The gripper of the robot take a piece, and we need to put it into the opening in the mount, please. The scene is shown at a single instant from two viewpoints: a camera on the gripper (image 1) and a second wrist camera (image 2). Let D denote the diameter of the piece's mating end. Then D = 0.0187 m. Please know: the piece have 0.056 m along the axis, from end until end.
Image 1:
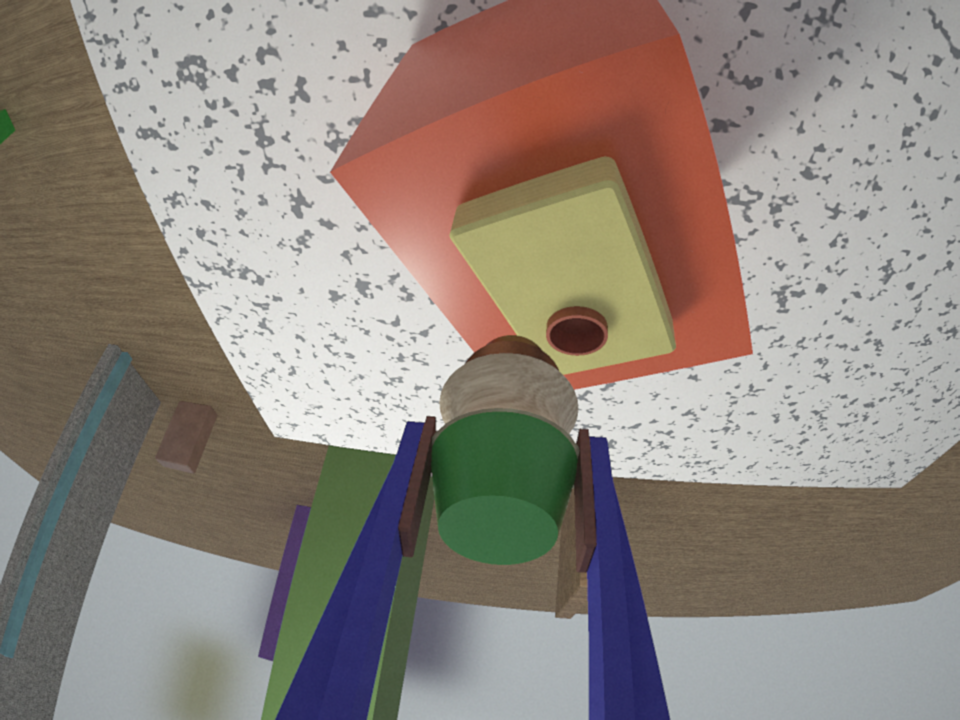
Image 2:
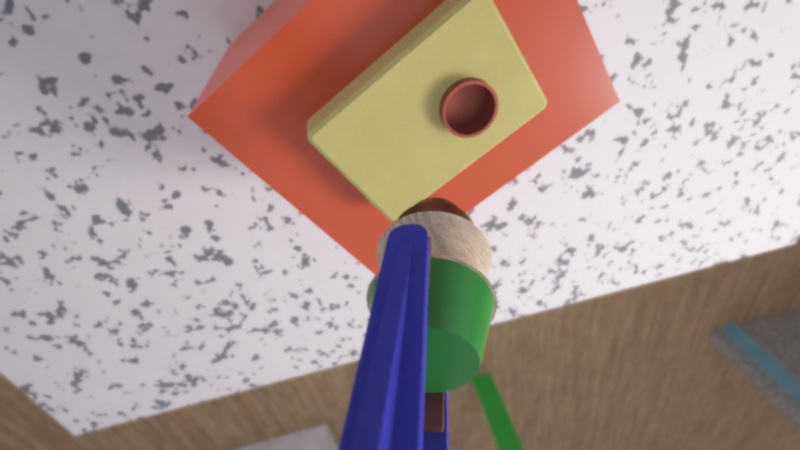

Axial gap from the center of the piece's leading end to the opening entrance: 32.1 mm

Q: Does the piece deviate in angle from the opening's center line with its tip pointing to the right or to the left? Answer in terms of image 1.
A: Left

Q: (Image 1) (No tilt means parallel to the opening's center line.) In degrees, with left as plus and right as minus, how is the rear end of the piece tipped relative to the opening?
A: -2°
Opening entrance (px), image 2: (470, 110)
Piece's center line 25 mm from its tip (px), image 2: (432, 270)
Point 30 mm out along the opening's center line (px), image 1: (575, 410)

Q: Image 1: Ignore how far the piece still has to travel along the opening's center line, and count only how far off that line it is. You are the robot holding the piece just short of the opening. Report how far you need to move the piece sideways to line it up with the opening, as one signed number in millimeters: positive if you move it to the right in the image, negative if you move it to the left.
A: +19.2 mm

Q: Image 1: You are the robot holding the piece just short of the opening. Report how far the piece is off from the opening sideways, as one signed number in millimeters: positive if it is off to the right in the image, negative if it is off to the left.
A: -19.2 mm
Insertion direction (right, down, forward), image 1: [0.12, -0.79, 0.60]
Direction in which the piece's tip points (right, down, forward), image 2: [0.10, -0.59, 0.80]
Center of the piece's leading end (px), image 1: (512, 362)

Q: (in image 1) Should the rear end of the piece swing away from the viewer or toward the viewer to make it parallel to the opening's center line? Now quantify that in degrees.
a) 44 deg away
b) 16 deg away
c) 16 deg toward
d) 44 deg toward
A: b

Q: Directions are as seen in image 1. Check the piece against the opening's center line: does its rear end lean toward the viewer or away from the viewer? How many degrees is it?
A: 16 deg toward

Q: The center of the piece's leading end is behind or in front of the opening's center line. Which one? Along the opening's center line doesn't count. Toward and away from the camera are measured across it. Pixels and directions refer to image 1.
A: In front

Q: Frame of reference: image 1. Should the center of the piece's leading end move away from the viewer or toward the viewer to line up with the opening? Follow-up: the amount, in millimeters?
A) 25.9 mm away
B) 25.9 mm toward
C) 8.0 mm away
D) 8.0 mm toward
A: A
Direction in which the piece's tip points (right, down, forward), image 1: [0.10, -0.59, 0.80]
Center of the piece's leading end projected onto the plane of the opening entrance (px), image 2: (414, 175)
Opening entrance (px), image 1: (576, 336)
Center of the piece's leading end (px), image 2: (435, 219)
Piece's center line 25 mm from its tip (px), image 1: (507, 424)
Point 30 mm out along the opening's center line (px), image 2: (501, 143)
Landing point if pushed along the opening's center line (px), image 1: (520, 279)

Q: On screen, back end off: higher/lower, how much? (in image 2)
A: Lower, 2°

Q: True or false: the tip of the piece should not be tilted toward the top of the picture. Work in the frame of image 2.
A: True
